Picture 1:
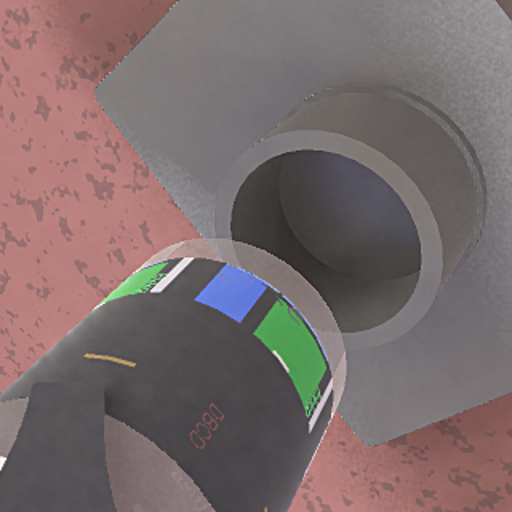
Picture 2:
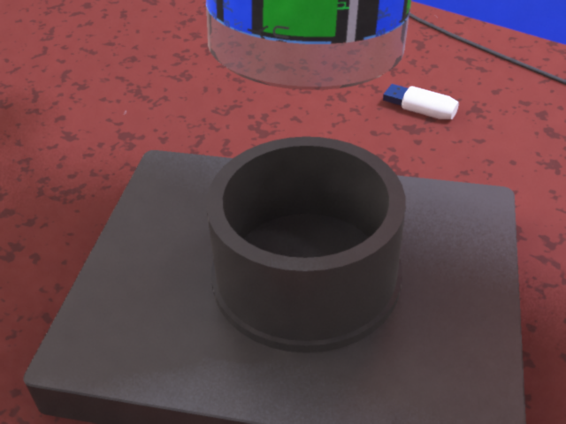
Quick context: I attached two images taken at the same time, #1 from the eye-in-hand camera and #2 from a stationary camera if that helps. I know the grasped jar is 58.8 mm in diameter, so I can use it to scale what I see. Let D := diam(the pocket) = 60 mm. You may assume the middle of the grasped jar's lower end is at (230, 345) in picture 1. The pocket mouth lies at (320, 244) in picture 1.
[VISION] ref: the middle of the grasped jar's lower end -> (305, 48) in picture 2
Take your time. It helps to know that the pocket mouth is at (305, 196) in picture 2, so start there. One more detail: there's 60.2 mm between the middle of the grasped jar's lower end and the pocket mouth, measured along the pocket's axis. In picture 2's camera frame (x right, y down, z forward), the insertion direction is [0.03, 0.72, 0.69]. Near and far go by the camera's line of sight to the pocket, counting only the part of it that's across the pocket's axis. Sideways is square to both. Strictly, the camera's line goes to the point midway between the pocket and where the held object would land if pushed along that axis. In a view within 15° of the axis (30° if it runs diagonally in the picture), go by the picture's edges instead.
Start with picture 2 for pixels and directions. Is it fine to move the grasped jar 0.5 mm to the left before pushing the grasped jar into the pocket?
Not yet. Tilt the grasped jar's rear end 3° to the left and 7° toward the viewer, pivoting on its leading end. Then make that move, and guide it straight in.
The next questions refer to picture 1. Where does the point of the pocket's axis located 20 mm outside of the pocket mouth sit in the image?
(293, 273)
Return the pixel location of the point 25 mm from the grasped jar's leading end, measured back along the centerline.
(191, 397)
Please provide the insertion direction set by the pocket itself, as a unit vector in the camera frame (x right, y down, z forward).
[0.54, -0.41, 0.74]
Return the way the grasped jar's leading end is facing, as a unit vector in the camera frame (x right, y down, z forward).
[0.44, -0.37, 0.82]
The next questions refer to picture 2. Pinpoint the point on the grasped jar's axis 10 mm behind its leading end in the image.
(307, 16)
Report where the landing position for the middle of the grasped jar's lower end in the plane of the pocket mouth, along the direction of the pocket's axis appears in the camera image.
(306, 196)
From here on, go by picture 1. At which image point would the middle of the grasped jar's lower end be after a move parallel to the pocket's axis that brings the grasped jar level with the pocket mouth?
(322, 245)
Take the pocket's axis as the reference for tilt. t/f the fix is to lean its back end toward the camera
false
